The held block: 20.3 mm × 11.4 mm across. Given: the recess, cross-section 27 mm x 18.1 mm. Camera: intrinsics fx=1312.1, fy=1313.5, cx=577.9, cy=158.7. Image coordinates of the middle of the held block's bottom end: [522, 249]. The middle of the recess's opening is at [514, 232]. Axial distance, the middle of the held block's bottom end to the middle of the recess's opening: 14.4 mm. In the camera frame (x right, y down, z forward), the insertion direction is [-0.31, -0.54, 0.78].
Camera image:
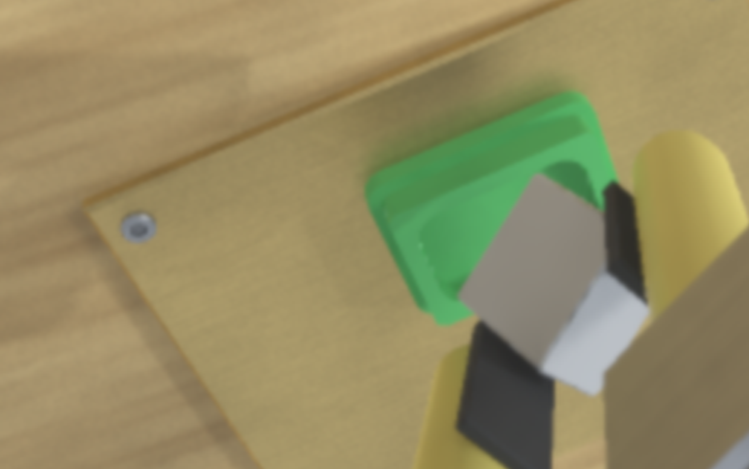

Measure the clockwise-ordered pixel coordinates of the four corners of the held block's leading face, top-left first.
[535, 173], [585, 204], [510, 322], [457, 296]
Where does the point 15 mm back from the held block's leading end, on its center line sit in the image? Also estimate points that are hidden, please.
[583, 295]
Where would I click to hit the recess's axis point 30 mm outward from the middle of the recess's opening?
[576, 364]
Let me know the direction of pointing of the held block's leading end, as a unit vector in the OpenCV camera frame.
[-0.55, -0.34, 0.77]
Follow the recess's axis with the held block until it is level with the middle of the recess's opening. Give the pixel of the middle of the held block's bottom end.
[495, 191]
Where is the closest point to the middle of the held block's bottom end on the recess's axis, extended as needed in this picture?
[542, 291]
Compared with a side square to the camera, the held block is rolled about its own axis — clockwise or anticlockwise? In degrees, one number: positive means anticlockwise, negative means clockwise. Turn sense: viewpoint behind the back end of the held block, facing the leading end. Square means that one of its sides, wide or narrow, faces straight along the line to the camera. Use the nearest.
6
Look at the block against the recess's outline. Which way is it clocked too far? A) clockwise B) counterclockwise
B
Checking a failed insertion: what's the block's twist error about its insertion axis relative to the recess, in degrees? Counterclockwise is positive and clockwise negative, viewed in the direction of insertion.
30°
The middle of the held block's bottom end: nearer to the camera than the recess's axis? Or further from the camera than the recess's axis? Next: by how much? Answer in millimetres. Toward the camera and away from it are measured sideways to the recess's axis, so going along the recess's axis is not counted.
8.7 mm nearer
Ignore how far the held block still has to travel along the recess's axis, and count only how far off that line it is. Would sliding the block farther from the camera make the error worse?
No
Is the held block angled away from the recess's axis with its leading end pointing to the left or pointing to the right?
left
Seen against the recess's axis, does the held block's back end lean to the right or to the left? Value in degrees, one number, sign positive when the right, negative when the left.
17
